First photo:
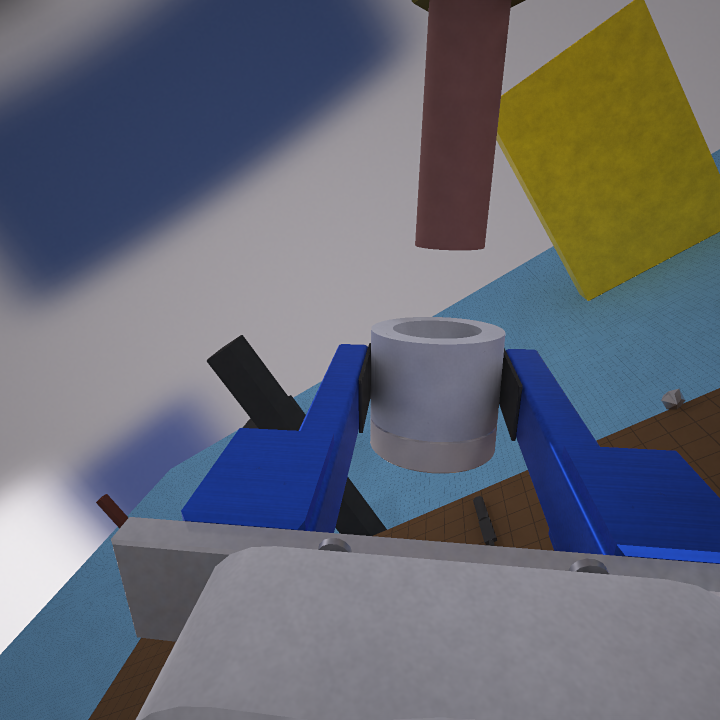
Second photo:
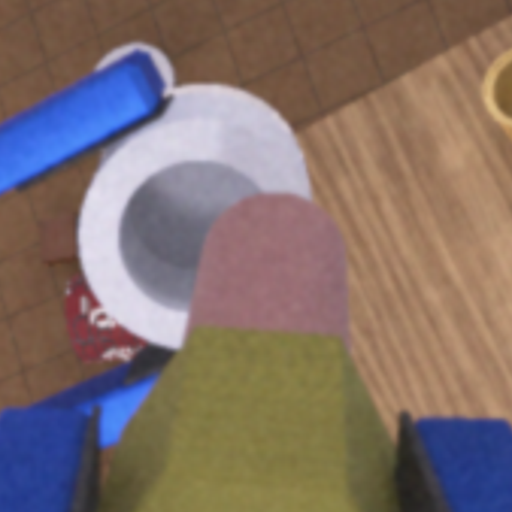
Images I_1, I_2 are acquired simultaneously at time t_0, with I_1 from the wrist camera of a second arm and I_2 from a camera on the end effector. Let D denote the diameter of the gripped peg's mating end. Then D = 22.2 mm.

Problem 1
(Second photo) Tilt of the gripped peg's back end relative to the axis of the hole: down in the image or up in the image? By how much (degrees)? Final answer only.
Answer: 3° down
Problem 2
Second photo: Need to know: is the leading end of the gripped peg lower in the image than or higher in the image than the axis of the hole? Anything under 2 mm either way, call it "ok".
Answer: Higher
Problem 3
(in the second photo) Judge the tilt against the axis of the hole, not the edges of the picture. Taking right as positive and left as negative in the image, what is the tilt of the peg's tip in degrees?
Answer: 3°
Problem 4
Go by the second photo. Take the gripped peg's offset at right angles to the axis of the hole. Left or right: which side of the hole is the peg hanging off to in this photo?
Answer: right
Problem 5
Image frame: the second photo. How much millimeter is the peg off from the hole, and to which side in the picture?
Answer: 12.3 mm to the right
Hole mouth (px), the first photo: [436, 328]
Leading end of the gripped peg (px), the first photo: [449, 246]
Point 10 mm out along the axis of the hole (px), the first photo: [438, 297]
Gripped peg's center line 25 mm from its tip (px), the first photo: [456, 162]
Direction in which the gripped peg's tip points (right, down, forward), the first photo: [-0.01, 0.94, 0.35]
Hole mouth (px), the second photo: [196, 238]
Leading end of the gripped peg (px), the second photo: [273, 260]
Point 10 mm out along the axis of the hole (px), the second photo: [195, 253]
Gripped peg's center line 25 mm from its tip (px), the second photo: [268, 316]
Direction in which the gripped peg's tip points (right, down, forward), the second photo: [0.22, -0.43, 0.87]
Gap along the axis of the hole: 2.48 cm
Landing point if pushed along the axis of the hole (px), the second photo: [269, 222]
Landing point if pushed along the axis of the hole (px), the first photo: [445, 321]
